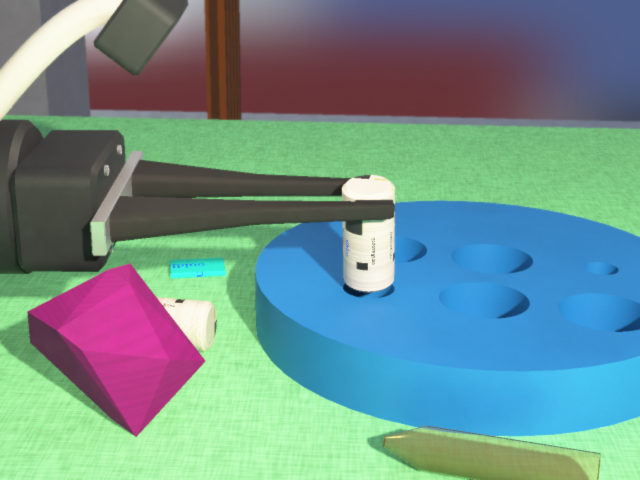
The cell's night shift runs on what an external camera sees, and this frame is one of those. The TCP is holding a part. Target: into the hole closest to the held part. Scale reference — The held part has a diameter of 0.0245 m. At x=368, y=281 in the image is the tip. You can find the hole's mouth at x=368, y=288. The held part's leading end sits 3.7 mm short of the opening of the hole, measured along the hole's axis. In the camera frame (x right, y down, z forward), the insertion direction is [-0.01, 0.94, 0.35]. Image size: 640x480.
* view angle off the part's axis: 58°
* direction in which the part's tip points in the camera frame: [0.03, 0.87, 0.50]
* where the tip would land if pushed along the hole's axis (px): x=368, y=288

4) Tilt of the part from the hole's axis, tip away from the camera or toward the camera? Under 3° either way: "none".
away

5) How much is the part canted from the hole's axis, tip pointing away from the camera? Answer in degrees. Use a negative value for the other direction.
+10

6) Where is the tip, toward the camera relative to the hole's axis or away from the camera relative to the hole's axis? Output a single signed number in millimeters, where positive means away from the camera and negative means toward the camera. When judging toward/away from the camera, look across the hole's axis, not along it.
0.0

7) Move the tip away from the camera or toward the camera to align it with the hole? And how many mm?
0.0 mm

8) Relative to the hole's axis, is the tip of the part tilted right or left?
right

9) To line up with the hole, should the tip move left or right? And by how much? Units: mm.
0.0 mm
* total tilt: 10°
